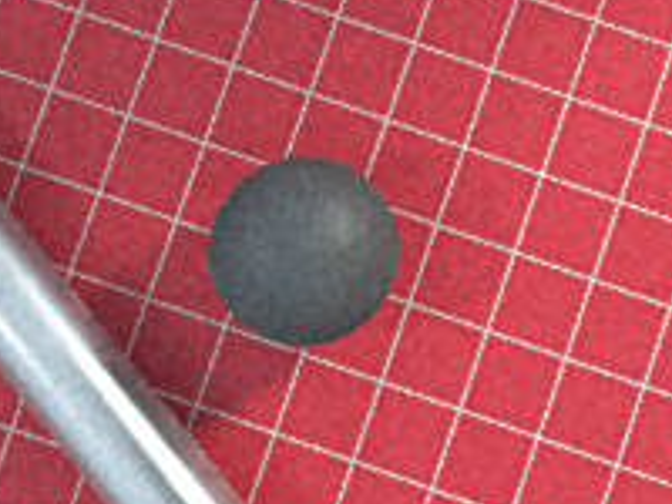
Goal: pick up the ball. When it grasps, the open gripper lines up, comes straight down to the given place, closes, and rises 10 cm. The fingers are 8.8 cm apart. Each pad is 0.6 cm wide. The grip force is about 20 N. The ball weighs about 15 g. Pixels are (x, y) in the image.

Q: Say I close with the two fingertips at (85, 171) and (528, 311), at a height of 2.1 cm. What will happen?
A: It's held firmly, and lifts cleanly.
